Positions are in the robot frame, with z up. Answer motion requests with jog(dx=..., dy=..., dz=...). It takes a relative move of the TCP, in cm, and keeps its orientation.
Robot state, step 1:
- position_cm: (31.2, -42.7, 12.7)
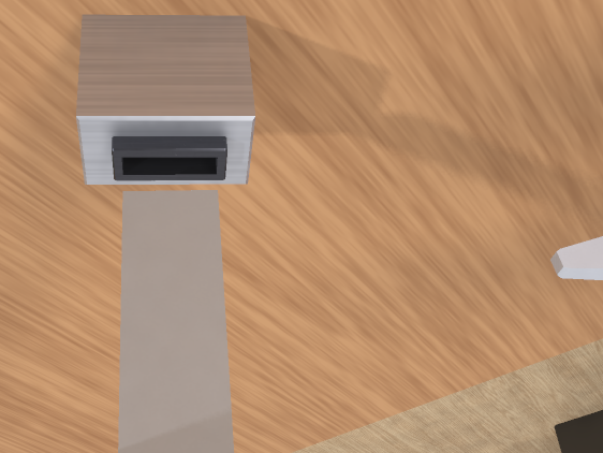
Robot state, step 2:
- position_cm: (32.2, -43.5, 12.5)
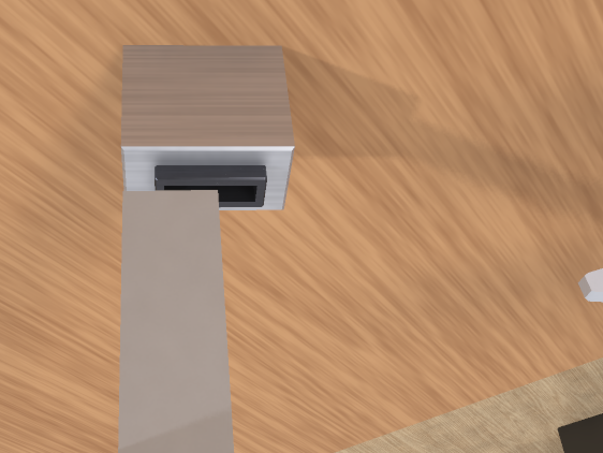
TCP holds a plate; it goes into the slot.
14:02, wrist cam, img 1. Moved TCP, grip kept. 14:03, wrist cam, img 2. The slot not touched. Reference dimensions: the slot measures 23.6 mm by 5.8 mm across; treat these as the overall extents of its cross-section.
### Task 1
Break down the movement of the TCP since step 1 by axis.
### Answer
(1.0, -0.8, -0.2)

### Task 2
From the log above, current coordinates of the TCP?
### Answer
(32.2, -43.5, 12.5)

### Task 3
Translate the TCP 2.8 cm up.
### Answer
jog(dx=0.0, dy=0.0, dz=2.8)
